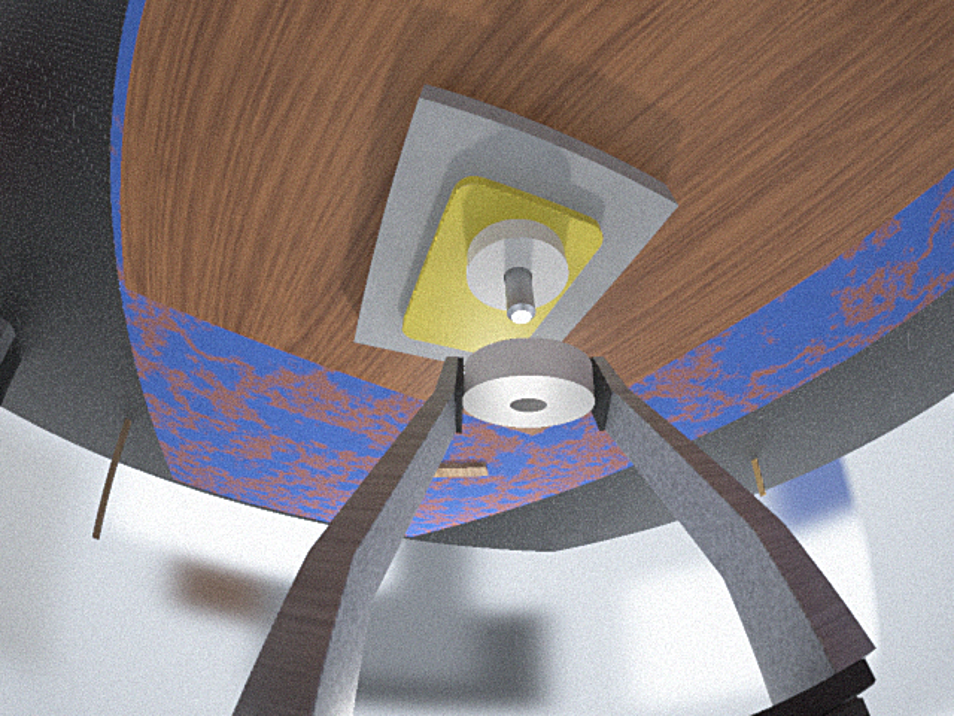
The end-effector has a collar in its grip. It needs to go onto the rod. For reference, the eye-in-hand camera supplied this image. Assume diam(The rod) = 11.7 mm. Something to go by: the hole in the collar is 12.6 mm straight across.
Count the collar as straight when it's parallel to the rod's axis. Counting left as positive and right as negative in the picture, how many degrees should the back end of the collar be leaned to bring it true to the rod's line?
-4°
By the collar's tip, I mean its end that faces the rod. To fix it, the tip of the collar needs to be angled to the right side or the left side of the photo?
It needs to be angled to the left side.
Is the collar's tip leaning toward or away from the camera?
It's leaning toward the camera.
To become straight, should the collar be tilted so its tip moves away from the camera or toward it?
It should be tilted so its tip moves away from the camera.
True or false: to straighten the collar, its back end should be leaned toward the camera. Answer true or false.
true
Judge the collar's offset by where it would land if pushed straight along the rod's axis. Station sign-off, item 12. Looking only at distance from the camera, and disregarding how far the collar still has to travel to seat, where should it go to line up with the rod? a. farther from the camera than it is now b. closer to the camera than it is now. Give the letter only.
a
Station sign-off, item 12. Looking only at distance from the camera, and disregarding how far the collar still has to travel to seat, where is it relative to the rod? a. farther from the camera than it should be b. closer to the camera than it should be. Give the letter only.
b
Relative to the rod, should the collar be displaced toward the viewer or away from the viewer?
Away from the viewer
